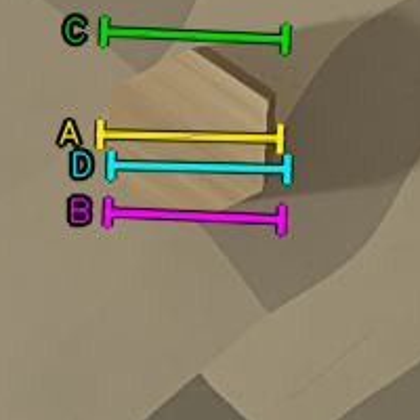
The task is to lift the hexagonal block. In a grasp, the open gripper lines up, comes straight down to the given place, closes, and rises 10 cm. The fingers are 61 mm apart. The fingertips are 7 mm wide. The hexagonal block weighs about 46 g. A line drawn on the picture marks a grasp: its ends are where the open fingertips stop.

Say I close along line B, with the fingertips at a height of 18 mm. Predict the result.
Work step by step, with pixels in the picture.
Open fingertips: [107, 212] and [281, 219]
Way in: clear.
The fingers overlap it by 16 mm from their tips.
They meet a corner or a slope.
That's too steep for friction to hold.
Answer: It slips out as the fingers close.
